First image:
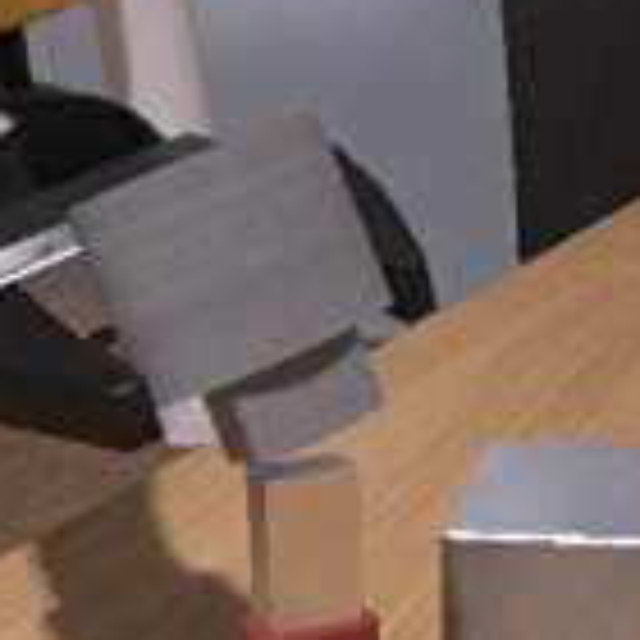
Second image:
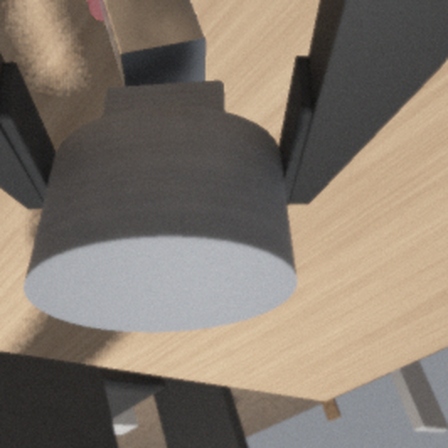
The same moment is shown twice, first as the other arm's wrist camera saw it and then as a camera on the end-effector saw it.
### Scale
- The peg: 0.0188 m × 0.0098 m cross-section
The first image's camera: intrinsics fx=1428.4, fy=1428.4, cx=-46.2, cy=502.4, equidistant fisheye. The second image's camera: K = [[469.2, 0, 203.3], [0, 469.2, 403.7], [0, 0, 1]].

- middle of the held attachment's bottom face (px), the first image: (307, 435)
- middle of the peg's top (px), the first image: (301, 466)
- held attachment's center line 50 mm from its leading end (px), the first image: (195, 167)
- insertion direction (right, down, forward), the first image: [0.12, 0.95, 0.29]
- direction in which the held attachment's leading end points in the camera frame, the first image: [0.40, 0.91, 0.12]
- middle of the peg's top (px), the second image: (165, 68)
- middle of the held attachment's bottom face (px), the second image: (168, 122)
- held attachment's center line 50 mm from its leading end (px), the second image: (159, 284)
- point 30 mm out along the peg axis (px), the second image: (200, 172)
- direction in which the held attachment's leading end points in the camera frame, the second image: [0.00, -0.87, 0.49]
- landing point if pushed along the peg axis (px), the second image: (161, 98)
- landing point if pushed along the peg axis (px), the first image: (309, 477)

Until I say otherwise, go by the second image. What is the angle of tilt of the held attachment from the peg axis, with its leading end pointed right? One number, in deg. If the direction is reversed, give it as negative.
12

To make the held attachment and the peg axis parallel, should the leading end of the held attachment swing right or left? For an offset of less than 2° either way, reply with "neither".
left

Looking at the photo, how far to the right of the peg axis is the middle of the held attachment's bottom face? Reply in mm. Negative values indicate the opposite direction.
-3

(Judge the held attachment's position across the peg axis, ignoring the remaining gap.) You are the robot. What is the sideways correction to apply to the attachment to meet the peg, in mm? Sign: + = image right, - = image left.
+3 mm

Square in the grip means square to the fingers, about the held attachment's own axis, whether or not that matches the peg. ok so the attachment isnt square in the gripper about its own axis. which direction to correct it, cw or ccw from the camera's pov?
cw

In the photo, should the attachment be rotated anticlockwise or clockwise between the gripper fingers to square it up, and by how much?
It should be rotated 2° clockwise between the fingers.

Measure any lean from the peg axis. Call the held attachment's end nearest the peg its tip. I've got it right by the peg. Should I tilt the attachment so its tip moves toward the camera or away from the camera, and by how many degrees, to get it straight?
Tip toward the camera, 15°

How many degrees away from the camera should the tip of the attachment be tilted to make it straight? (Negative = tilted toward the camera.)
-15°

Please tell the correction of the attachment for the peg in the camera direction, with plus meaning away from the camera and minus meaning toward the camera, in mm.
-6 mm

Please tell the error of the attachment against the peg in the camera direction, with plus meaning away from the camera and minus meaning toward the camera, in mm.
+6 mm

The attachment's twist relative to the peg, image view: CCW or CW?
CCW

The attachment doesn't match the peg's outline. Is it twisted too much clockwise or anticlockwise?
anticlockwise
